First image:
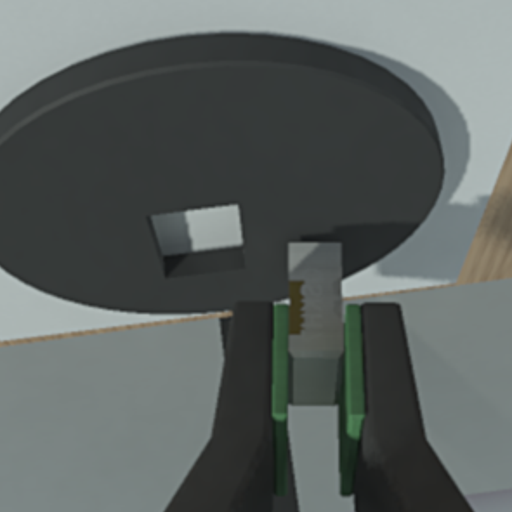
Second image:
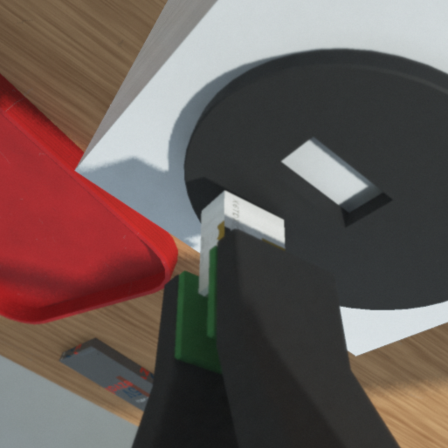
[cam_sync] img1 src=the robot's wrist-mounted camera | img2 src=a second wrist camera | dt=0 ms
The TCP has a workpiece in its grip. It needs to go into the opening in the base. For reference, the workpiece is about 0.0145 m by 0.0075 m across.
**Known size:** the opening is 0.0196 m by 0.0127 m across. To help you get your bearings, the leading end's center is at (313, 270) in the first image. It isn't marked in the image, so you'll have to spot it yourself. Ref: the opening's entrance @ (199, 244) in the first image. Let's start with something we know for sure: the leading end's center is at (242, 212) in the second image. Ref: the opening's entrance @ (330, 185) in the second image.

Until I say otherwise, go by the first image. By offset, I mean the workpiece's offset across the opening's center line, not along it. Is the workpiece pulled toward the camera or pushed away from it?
pushed
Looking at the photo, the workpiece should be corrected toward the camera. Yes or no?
Yes
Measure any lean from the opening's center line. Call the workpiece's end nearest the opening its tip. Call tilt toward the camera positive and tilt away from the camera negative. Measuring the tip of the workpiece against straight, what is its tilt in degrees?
-13°
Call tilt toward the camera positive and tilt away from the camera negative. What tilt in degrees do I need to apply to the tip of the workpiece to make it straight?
+13°
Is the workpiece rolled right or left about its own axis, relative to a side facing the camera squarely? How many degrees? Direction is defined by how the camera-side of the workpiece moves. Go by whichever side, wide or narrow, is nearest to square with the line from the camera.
2° right
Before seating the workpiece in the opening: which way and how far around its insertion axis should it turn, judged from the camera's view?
counterclockwise 2°
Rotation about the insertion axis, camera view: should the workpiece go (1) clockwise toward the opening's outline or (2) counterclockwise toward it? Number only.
2
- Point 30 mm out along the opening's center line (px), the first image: (221, 440)
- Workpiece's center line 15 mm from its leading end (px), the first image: (314, 350)
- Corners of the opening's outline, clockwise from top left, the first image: (145, 216), (238, 205), (245, 268), (165, 278)
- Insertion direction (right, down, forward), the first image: [-0.13, -0.94, 0.33]
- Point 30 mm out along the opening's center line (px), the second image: (294, 318)
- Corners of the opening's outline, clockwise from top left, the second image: (268, 170), (313, 136), (393, 200), (345, 227)
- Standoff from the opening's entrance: 3 mm
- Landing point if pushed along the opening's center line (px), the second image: (246, 201)
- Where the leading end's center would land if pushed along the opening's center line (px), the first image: (310, 253)
